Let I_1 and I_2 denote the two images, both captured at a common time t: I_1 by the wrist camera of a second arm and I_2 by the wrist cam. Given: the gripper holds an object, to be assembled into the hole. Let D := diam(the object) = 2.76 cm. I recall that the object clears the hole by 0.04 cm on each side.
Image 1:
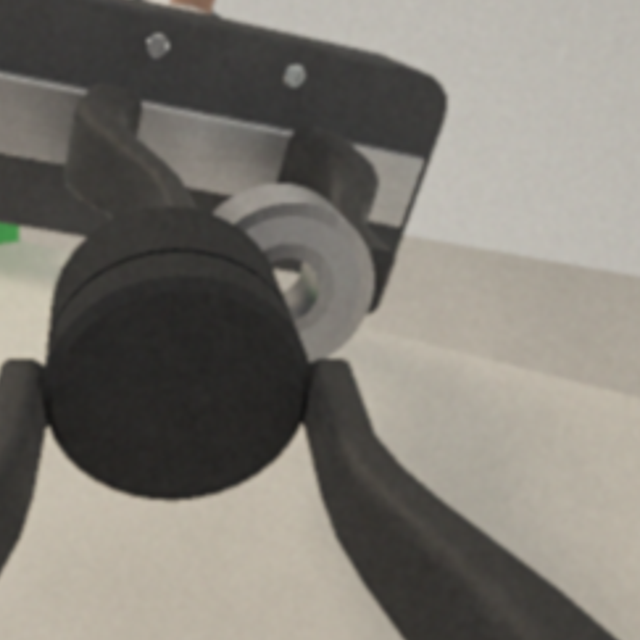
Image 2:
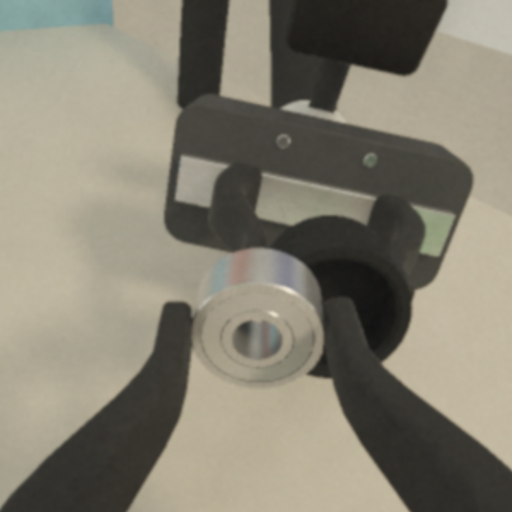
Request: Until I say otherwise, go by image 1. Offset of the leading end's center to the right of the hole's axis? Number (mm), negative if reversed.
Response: +18.8

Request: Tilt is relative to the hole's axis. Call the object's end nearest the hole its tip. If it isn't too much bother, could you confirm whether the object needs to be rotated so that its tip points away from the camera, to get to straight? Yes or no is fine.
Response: Yes

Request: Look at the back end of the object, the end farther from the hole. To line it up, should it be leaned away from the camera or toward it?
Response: Toward it
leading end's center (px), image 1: (286, 290)
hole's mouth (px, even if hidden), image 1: (166, 316)
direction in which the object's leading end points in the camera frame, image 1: [0.04, 0.45, -0.89]
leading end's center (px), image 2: (259, 302)
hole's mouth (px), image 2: (336, 317)
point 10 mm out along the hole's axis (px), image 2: (342, 339)
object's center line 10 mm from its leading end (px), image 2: (257, 329)
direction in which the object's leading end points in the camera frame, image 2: [0.05, -0.60, 0.80]
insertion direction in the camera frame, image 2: [0.01, -0.49, 0.87]
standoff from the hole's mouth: 3.7 mm
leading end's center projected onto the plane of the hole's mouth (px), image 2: (259, 295)
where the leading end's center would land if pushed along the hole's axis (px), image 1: (290, 301)
